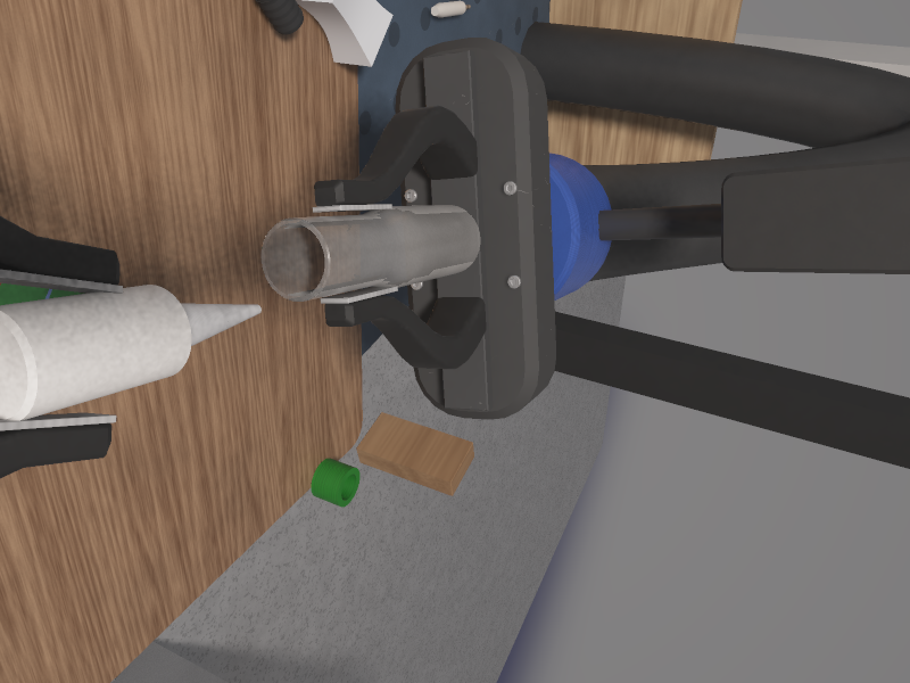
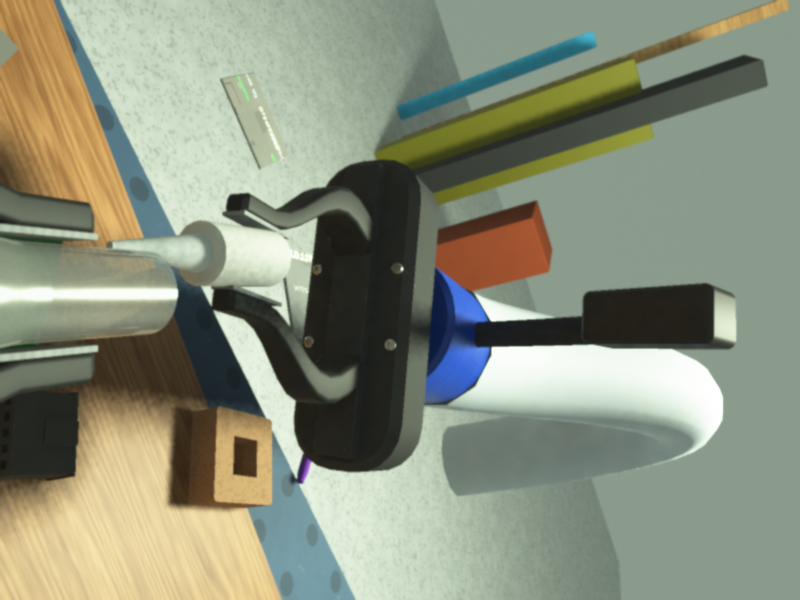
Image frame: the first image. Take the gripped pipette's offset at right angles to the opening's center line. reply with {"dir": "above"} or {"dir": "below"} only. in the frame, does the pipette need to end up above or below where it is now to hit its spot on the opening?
{"dir": "above"}

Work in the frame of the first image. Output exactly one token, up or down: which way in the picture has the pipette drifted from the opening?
down

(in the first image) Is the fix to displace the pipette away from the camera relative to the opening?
No

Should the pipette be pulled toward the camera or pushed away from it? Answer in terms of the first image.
pulled

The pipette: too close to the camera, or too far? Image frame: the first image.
Too far
